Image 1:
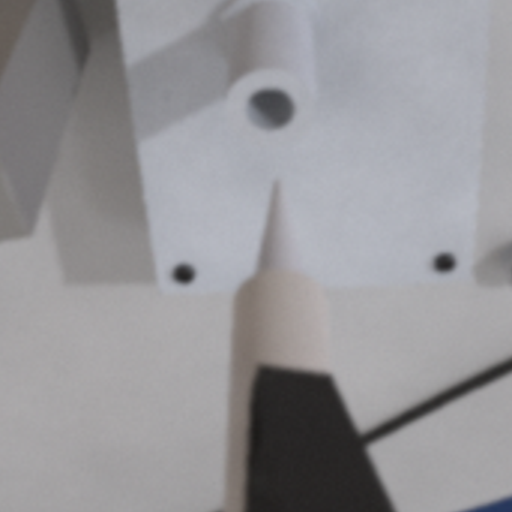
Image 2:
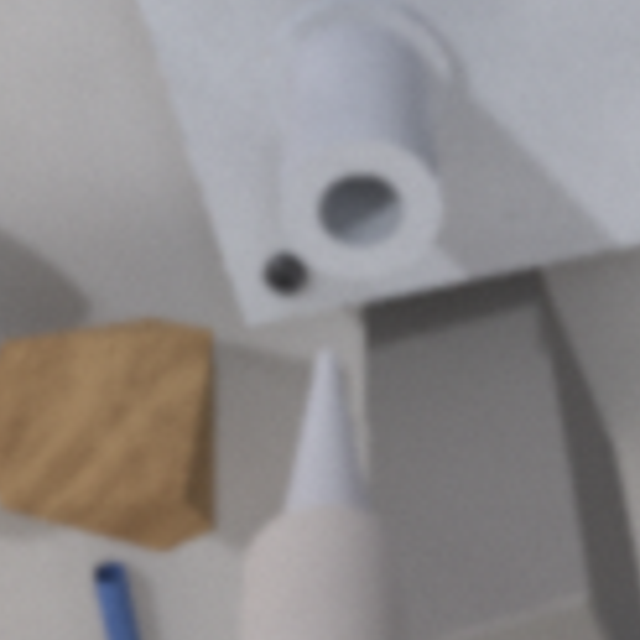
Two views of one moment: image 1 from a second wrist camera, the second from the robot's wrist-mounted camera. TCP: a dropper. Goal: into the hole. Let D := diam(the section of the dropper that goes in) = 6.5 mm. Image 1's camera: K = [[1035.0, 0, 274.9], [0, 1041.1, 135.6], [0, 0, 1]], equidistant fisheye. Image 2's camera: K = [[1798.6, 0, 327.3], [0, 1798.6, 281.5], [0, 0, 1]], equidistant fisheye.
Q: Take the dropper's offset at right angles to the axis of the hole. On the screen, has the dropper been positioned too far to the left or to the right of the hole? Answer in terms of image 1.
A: It has been positioned too far to the right.
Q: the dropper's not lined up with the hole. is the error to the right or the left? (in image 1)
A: to the right
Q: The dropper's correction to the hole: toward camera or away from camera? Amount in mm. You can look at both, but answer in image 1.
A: Away from camera, 2.5 mm.
